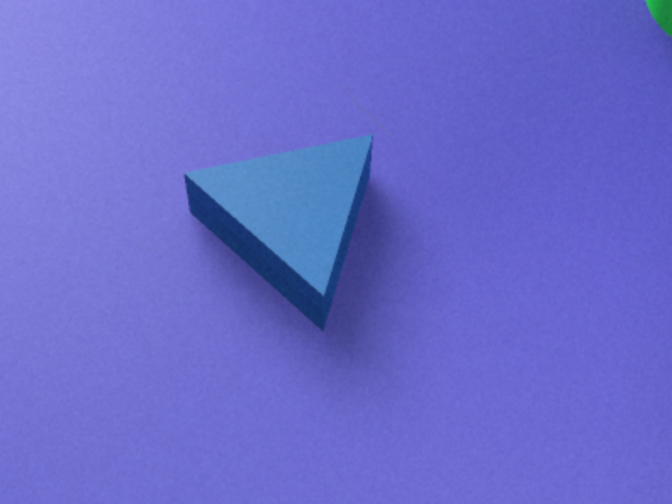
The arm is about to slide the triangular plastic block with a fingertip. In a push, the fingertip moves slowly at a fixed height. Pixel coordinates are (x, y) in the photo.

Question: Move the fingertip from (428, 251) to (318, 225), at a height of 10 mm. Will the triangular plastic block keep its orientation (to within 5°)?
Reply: Yes
